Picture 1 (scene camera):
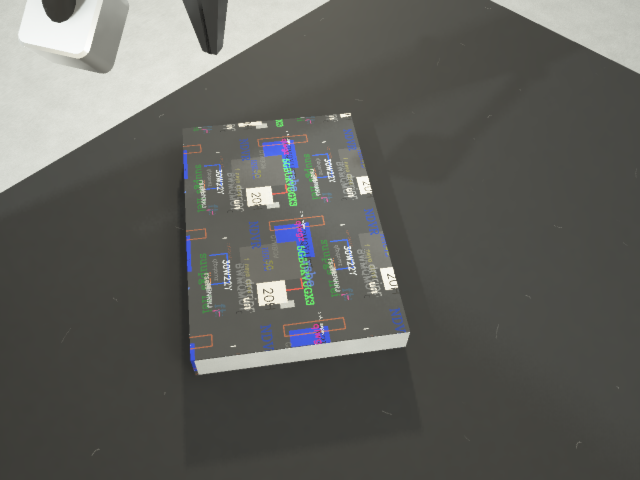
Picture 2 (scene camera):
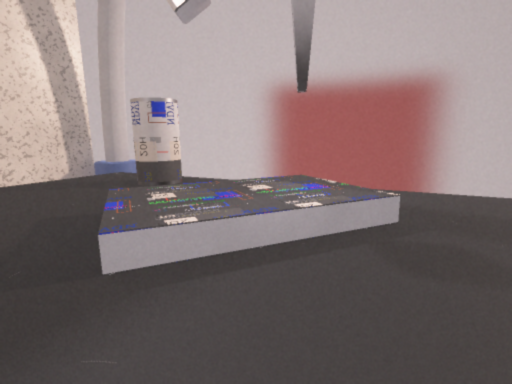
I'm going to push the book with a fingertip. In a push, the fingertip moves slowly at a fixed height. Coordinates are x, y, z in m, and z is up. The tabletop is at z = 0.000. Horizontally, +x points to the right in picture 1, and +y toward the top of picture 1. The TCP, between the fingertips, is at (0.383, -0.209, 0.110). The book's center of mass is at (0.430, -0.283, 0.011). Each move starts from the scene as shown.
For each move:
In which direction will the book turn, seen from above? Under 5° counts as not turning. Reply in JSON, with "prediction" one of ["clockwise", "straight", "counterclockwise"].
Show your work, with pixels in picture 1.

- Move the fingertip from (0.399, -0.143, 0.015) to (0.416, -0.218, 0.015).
Center of mass: (283, 227)
Path: (253, 95) to (267, 159)
The line of the push goes through the center of mass.
That leaves almost no lever to turn it.
Answer: {"prediction": "straight"}

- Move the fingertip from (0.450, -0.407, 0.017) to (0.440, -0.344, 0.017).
Center of mass: (283, 227)
Path: (307, 385) to (294, 295)
The line of the push goes through the center of mass.
That leaves almost no lever to turn it.
Answer: {"prediction": "straight"}

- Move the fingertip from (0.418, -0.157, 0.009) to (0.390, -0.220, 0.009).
Center of mass: (283, 227)
Path: (274, 112) to (236, 165)
Looking along the push, its line passes 0.062 m right of the center of mass.
Pushing on the right turns it counterclockwise.
Answer: {"prediction": "counterclockwise"}

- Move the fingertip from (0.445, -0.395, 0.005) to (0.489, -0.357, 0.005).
Center of mass: (283, 227)
Path: (301, 373) to (367, 321)
Looking along the push, its line passes 0.095 m right of the center of mass.
Pushing on the right turns it counterclockwise.
Answer: {"prediction": "counterclockwise"}

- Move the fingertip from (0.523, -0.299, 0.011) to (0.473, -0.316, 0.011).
Center of mass: (283, 227)
Path: (411, 247) to (342, 266)
Looking along the push, its line passes 0.046 m left of the center of mass.
Pushing on the left turns it clockwise.
Answer: {"prediction": "clockwise"}
